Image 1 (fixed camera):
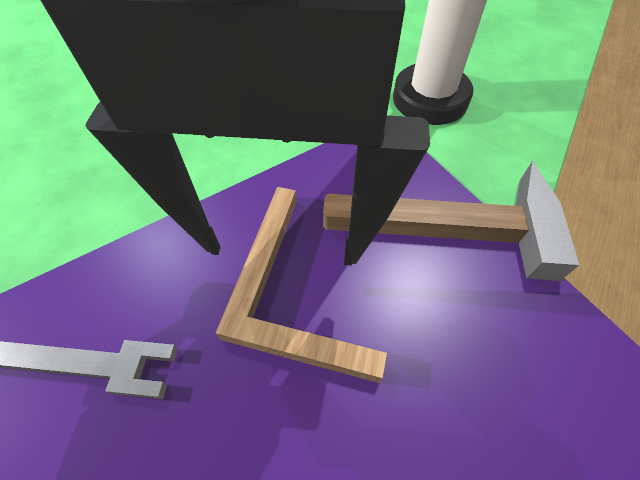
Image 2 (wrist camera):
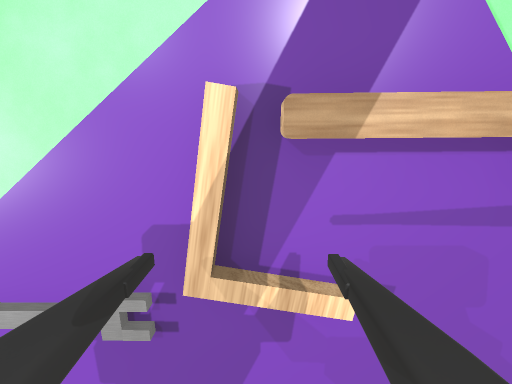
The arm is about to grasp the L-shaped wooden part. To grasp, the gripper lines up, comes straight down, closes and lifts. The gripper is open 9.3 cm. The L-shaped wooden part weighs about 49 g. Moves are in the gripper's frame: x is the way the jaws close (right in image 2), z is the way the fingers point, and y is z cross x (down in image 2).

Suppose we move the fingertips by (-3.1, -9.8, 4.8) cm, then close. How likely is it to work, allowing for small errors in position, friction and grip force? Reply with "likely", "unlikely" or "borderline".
borderline

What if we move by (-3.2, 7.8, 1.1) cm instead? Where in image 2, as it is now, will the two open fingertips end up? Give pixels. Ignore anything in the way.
(125, 358) and (266, 359)

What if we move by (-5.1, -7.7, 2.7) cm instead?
(72, 113) and (233, 113)

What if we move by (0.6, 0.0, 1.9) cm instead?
(177, 244) and (329, 244)

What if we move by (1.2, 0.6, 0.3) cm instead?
(179, 266) and (346, 267)
